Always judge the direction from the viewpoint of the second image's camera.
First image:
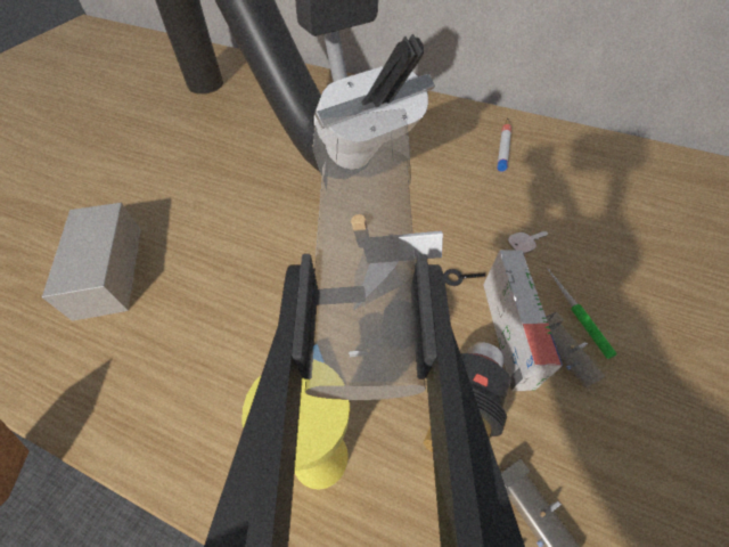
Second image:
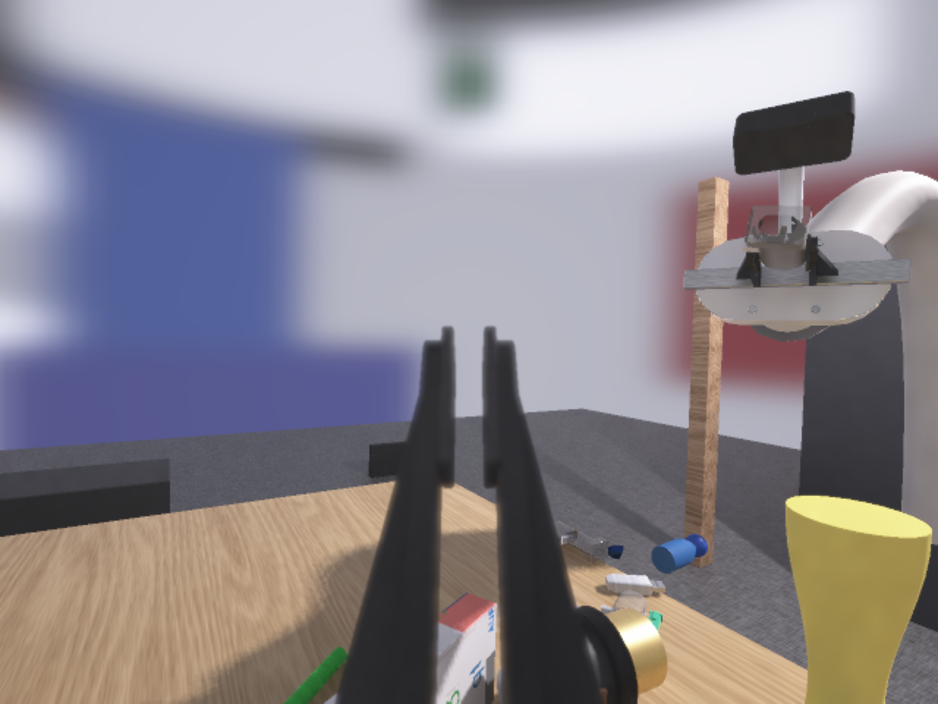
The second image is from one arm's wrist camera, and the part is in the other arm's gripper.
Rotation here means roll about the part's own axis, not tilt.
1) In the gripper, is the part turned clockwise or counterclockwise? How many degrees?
clockwise, 8°

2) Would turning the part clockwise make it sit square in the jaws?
no
